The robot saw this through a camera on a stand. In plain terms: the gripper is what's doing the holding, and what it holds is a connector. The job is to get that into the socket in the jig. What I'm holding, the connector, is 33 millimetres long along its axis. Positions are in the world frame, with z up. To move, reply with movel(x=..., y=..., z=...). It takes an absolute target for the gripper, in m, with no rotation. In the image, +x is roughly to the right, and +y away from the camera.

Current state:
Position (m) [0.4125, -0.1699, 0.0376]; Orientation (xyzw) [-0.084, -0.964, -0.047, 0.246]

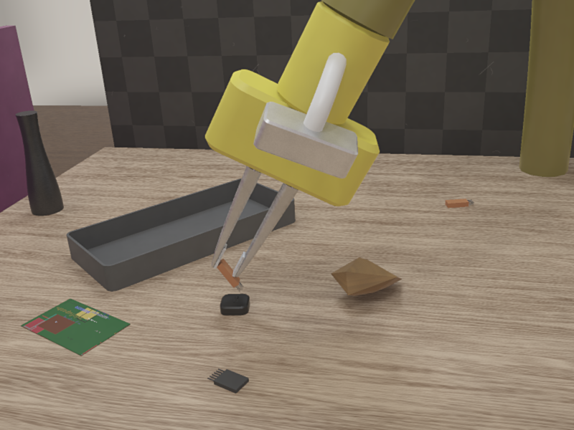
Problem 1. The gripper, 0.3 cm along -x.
movel(x=0.4095, y=-0.1699, z=0.0376)
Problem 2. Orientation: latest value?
[-0.084, -0.964, -0.047, 0.246]
